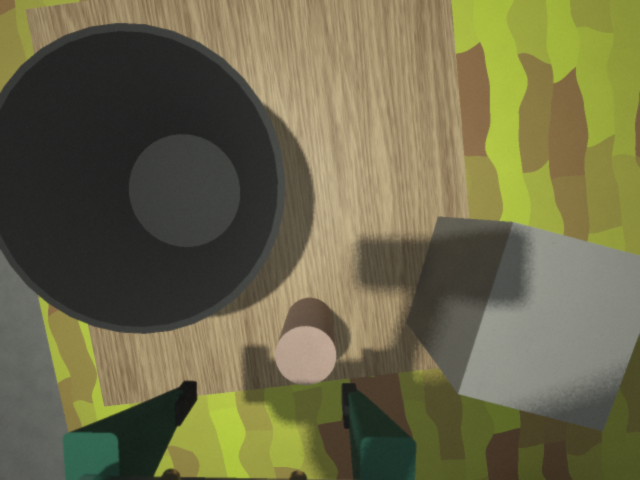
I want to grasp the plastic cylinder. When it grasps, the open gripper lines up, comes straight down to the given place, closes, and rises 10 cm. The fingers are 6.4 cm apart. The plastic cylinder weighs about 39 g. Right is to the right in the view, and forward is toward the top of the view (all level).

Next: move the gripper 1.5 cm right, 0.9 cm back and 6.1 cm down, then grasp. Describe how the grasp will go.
It's held firmly, and lifts cleanly.

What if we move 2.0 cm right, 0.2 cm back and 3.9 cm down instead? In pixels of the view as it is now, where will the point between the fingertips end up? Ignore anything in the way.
(316, 356)

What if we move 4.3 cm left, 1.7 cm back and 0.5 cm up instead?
(168, 435)
